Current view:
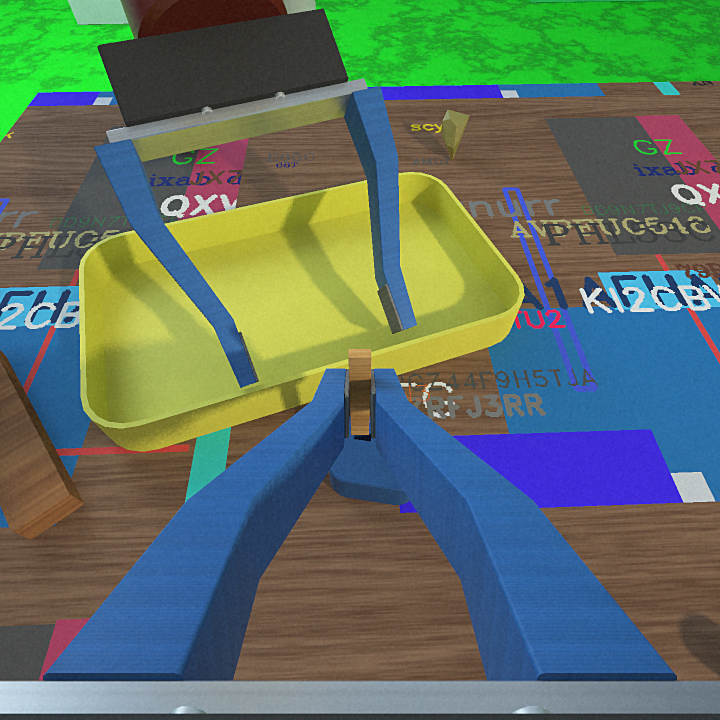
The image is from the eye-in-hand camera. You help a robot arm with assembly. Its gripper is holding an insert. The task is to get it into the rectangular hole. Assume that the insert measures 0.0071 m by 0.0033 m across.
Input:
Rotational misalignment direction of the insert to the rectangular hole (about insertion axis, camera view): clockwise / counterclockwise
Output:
counterclockwise
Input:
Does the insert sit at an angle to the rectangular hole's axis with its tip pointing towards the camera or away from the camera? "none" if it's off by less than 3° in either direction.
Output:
none
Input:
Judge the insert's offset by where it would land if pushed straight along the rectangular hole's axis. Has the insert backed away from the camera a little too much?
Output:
No
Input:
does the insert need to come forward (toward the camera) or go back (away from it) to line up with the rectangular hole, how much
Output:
back, 2.7 mm
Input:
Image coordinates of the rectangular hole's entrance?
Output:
[362, 436]
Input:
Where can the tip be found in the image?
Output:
[359, 431]
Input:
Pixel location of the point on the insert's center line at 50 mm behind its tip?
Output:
[359, 360]
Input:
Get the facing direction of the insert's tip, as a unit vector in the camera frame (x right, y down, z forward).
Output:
[0.00, 0.58, 0.82]
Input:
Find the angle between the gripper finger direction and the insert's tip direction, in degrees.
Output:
52°
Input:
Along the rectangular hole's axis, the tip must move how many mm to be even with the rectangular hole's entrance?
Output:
10.3 mm
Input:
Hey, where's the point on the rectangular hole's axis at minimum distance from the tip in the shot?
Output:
[362, 425]
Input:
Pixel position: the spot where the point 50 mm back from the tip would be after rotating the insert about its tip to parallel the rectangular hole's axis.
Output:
[359, 360]
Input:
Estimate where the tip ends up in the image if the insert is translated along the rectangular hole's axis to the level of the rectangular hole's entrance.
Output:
[359, 442]
